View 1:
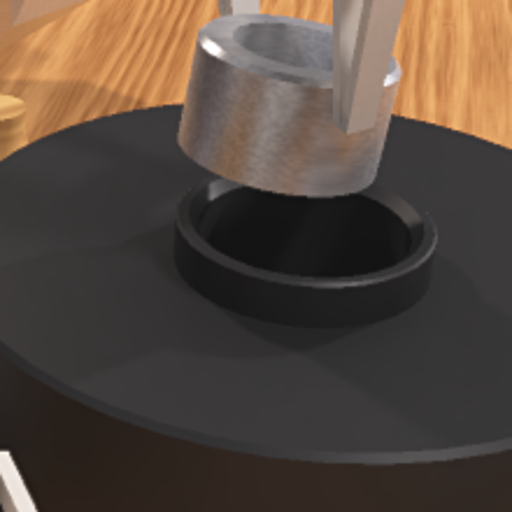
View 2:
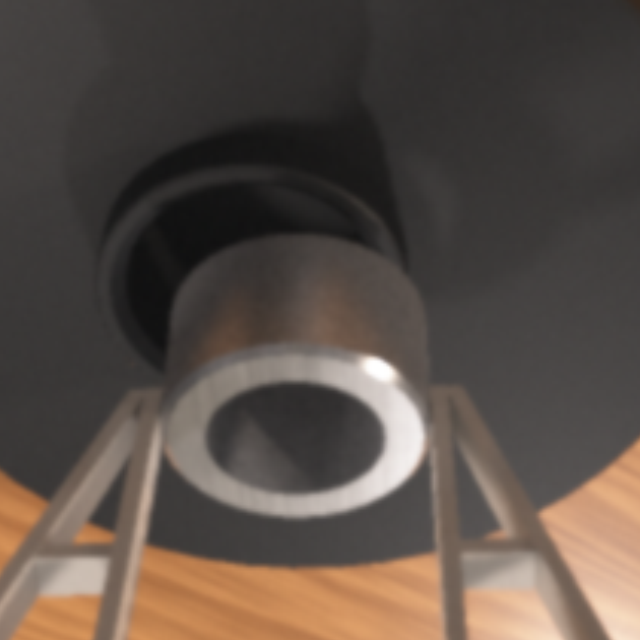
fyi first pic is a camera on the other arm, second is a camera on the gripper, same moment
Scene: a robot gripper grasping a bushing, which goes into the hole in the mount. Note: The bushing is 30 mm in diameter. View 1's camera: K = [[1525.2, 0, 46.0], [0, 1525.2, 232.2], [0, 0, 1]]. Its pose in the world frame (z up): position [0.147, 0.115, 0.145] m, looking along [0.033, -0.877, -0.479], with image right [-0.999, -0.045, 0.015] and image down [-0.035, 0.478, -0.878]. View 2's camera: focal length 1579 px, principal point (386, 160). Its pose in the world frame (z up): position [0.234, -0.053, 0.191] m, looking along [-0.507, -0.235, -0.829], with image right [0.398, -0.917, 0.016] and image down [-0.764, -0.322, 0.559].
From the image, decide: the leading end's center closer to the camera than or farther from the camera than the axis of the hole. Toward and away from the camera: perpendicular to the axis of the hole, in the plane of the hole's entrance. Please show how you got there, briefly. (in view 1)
View 1: leading end at (276, 153), hole at (305, 219)
View 2: leading end at (299, 324), hole at (252, 296)
Let g be the gap along the axis, d the offset away from view 1's camera, and s the offset to the right in view 1
s ≈ -5.3 mm
In view 1 it looks 9.3 mm out along the axis: 0.89 g + 0.46 d + 0.01 s = 9.3
In view 2 it looks 5.8 mm across the axis (right is positive): 0.91 d - 0.42 s = 5.8
Solving: g = 8.5 mm, d = 3.9 mm
Final answer: Farther
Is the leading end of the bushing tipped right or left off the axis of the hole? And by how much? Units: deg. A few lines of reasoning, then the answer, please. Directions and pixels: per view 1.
Leading end at (276, 153)
10 mm back along its center line: (290, 91)
If it were straight, that would be at (282, 92)
The difference has a component of 7.7 px right
At about 6.86 px/mm, that's 7.7 / 6.86 = 1.1 mm
Its rear end leans asin(1.1 / 10) = 6° that way, so its leading end points left
Final answer: Left, 6°
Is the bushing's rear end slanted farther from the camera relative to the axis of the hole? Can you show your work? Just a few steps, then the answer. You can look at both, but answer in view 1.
Leading end at (276, 153)
10 mm back along its center line: (290, 91)
If it were straight, that would be at (282, 92)
The difference has a component of 1.9 px farther from the camera
At about 2.65 px/mm, that's 1.9 / 2.65 = 0.7 mm
Its rear end leans asin(0.7 / 10) = 4° that way, so its leading end points closer to the camera
Final answer: Yes
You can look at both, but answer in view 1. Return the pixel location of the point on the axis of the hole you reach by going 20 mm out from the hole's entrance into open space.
(318, 96)
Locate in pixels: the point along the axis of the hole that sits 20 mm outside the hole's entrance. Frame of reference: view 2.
(242, 407)
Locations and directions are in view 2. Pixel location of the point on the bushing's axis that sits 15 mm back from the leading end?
(296, 424)
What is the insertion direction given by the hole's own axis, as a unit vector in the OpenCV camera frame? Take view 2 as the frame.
[-0.02, -0.56, 0.83]
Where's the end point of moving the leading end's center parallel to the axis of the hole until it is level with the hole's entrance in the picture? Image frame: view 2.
(301, 280)
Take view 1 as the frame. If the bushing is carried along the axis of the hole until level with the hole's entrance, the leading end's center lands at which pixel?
(271, 203)
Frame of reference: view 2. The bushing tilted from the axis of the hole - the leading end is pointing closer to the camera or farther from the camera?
Closer
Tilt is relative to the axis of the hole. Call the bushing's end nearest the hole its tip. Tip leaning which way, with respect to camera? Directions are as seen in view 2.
Toward the camera.
